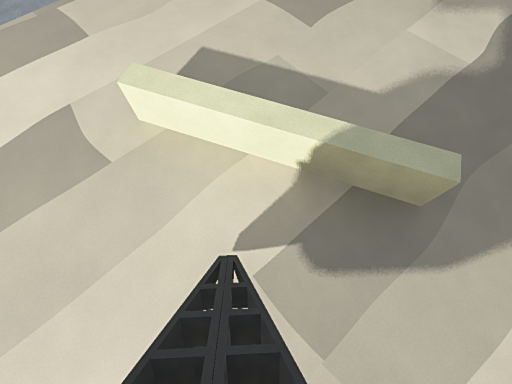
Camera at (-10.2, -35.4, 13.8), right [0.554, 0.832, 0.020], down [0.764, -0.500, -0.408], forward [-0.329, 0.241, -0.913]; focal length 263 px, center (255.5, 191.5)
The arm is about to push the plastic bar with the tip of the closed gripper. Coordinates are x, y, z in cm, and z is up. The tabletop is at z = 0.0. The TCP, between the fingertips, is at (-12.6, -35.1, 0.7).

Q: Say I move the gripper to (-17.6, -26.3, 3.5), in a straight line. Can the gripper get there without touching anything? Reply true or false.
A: false

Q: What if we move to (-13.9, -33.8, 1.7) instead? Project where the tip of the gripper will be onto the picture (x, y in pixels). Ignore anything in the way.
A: (234, 219)
